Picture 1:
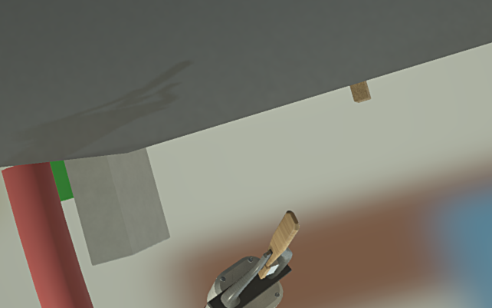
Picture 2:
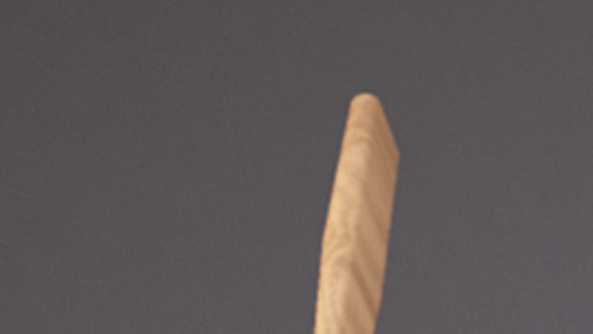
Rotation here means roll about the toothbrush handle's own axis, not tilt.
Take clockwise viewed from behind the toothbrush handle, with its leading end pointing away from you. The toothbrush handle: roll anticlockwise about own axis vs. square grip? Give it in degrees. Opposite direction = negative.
15
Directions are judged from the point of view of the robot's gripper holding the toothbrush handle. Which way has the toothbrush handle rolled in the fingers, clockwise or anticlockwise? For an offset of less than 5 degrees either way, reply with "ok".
Anticlockwise
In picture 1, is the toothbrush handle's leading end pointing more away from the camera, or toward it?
Toward
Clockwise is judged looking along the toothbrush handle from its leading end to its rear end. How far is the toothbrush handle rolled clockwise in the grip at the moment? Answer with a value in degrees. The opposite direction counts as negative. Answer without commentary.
15
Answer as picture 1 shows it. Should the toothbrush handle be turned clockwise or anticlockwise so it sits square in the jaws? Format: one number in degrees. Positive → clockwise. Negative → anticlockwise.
-15
